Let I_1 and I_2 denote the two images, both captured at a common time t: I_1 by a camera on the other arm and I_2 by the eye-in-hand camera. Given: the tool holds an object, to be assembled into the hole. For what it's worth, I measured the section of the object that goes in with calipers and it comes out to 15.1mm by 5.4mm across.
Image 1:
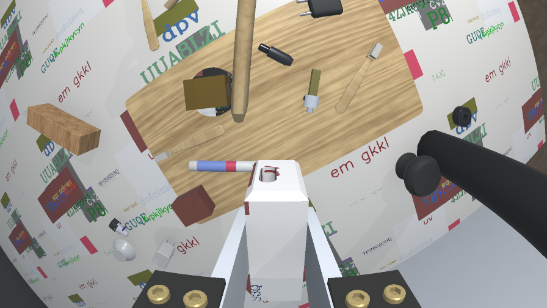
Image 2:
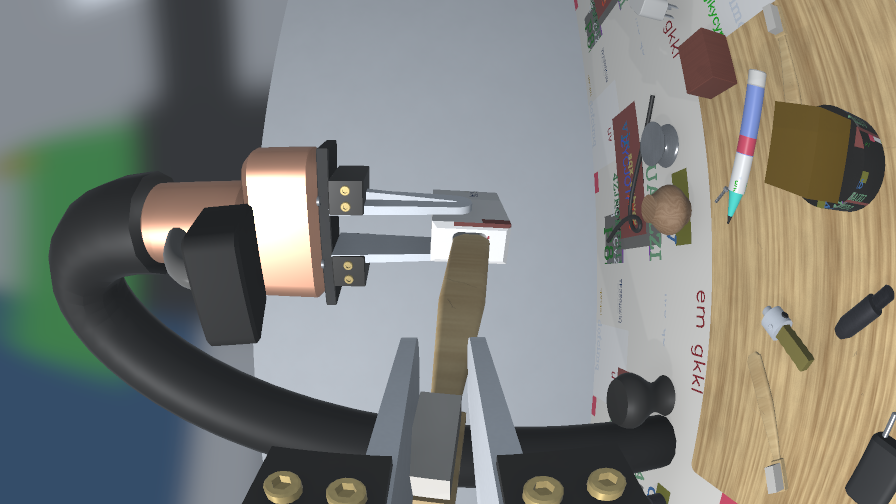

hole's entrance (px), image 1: x=268, y=174
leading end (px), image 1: x=239, y=118
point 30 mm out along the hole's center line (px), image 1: x=267, y=96
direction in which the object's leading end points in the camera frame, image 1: [-0.09, 0.91, 0.41]
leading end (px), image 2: x=471, y=237
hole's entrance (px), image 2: x=469, y=238
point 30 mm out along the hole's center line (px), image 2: x=475, y=268
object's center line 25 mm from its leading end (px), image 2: x=466, y=271
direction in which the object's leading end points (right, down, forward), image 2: [0.12, -0.49, 0.86]
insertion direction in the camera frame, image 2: [-0.03, -0.42, 0.91]
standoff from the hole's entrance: 22 mm
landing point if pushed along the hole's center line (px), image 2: x=467, y=218
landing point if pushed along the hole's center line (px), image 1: x=241, y=175

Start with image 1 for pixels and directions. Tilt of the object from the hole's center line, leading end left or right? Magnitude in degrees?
5° left

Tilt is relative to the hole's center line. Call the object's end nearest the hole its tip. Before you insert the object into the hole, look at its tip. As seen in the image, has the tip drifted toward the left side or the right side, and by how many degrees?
The left side, 5 degrees

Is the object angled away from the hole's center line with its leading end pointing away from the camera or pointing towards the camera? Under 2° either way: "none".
away

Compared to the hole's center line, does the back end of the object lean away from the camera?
no

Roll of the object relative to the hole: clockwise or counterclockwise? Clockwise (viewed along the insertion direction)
counterclockwise

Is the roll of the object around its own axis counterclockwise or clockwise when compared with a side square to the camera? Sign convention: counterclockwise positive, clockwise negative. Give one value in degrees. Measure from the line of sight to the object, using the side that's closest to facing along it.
-4

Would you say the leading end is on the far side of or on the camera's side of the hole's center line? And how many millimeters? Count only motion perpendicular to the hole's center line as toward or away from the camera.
1 mm to the camera's side

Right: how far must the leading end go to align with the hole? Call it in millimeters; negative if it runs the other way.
10

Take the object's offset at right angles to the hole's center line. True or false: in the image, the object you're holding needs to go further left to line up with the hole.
False

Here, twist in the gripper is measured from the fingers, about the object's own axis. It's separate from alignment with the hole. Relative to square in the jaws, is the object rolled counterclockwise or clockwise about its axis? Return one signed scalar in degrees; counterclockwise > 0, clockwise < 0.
0

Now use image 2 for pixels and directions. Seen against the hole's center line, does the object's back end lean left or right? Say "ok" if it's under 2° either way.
left

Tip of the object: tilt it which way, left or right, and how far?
10° to the left

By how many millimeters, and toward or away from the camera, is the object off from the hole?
10 mm toward the camera.
